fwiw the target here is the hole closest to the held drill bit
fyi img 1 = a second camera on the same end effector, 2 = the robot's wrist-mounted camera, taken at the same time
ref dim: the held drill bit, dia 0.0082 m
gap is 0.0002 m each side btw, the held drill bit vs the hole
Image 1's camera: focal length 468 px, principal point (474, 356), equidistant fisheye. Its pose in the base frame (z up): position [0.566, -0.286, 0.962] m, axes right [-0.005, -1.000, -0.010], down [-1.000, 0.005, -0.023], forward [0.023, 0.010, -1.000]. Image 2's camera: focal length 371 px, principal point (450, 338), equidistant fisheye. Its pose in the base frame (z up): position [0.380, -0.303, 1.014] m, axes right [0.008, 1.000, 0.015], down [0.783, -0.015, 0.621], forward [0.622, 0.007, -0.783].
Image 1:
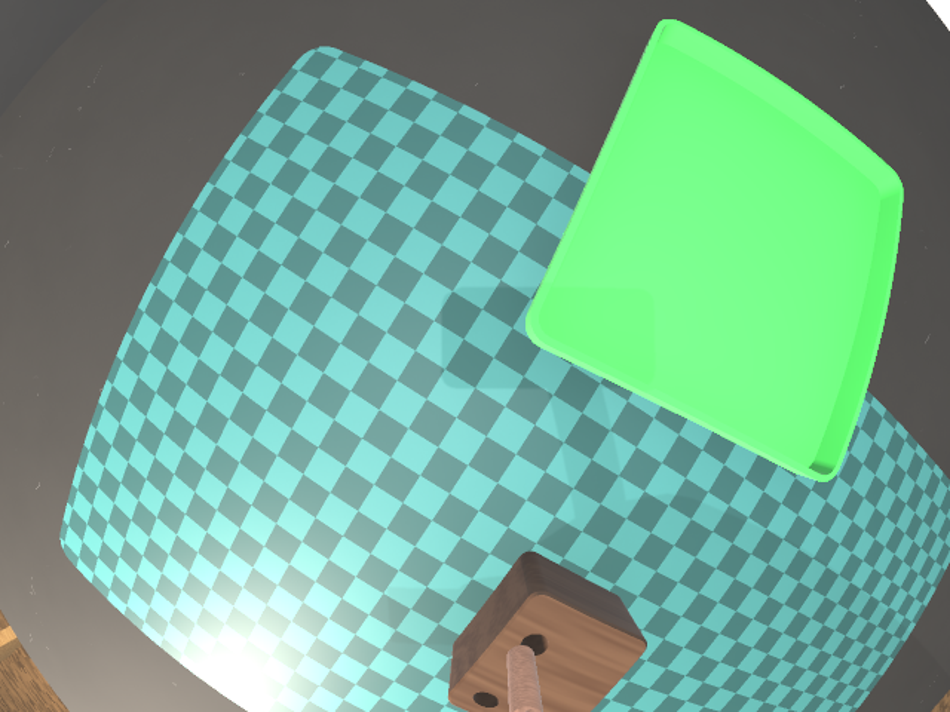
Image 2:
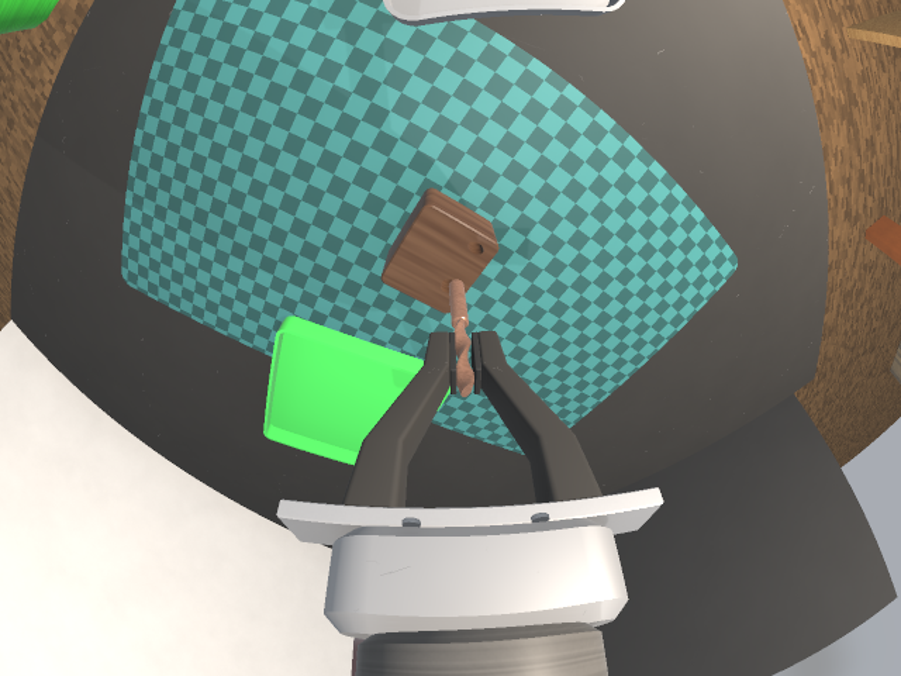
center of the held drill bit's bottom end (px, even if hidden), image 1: (520, 655)
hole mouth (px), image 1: (534, 645)
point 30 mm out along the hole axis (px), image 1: (546, 707)
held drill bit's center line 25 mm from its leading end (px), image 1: (525, 702)
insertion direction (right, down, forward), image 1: [0.01, 0.02, 1.00]
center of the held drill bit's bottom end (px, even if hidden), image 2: (456, 285)
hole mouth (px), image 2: (448, 286)
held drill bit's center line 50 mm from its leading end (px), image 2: (462, 349)
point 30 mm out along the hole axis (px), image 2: (448, 317)
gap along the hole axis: 2 mm
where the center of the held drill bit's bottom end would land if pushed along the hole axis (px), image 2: (456, 282)
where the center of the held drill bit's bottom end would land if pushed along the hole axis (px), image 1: (519, 650)
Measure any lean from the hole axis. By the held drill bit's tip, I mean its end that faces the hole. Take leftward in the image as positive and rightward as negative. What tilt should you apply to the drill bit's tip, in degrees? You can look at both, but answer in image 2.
-2°
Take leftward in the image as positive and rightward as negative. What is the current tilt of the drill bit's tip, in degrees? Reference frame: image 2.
2°
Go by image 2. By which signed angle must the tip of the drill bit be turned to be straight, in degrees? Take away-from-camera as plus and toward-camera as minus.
+4°
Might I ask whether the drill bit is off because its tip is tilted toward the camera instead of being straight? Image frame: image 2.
Yes
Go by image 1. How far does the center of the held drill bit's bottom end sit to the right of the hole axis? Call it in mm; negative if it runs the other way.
-5
